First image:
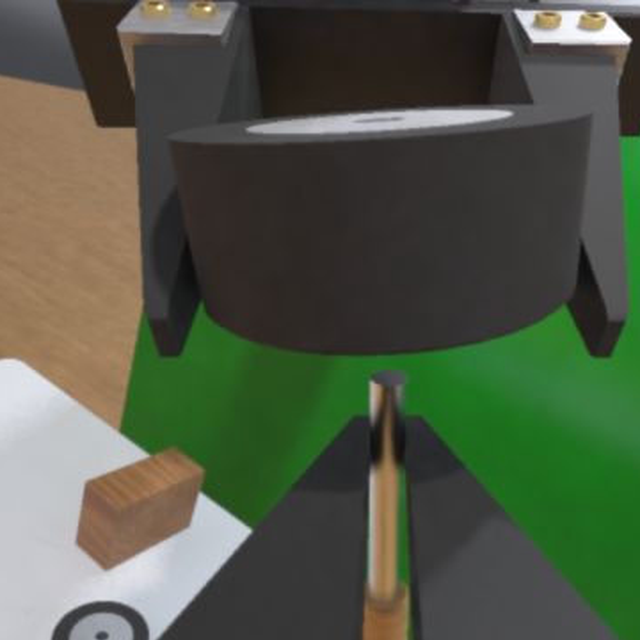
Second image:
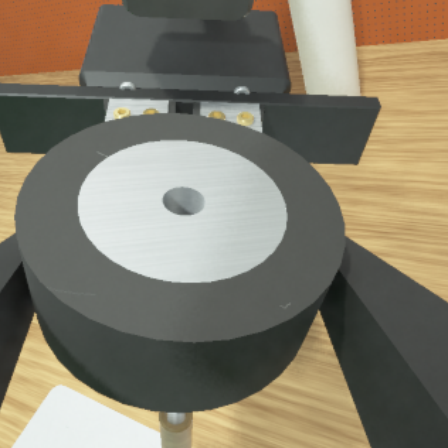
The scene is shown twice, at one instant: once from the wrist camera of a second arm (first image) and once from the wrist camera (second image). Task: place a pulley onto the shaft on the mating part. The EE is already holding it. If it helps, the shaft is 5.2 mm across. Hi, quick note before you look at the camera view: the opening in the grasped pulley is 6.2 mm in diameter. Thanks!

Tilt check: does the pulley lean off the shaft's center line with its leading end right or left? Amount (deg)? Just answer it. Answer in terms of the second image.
left, 4 deg

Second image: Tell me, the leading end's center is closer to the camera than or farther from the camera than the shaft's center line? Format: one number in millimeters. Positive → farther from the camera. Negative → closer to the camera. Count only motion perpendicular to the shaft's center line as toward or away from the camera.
0

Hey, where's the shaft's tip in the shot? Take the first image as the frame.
(389, 378)

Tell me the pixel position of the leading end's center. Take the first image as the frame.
(387, 284)

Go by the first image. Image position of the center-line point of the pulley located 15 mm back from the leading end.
(381, 160)

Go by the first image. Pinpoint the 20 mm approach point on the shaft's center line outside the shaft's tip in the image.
(392, 232)

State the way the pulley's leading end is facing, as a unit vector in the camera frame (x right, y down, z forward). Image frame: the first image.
[0.05, 0.87, 0.49]

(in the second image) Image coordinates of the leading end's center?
(175, 283)

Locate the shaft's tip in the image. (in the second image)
(173, 325)

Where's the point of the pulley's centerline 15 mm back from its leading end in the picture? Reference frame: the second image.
(181, 221)

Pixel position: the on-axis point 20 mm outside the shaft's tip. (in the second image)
(172, 258)

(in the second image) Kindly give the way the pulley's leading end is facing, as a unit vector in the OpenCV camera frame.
[-0.09, 0.70, 0.71]

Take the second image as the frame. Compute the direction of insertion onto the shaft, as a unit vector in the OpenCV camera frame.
[-0.01, 0.70, 0.72]

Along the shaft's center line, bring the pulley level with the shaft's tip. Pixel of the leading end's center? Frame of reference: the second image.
(176, 326)

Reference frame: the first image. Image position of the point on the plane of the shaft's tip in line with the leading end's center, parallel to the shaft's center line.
(386, 377)
